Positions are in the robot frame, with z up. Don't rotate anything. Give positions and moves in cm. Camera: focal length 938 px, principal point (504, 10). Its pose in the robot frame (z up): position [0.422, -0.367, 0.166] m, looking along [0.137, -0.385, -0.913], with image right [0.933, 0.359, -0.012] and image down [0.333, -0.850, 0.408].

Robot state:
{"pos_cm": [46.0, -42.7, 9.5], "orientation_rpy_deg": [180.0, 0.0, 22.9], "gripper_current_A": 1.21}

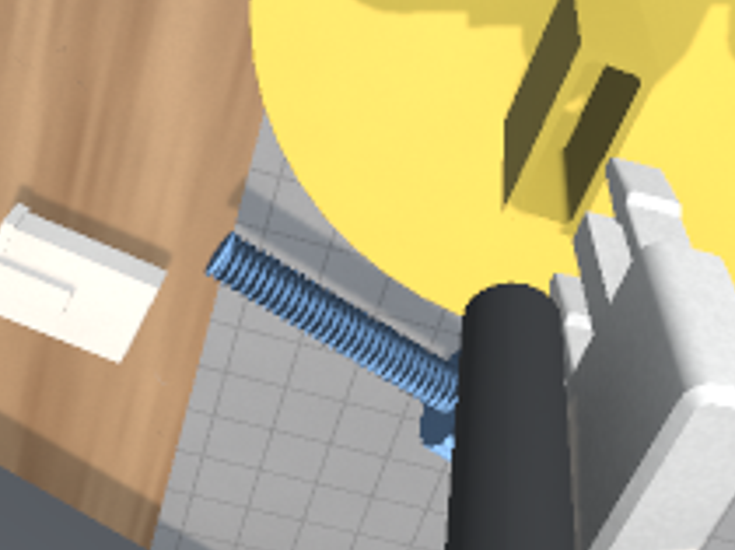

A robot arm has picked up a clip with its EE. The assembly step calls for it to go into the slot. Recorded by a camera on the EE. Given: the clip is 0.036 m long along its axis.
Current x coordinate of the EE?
46.0

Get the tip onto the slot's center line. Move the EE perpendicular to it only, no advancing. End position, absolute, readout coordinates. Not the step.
[45.4, -42.0, 9.5]
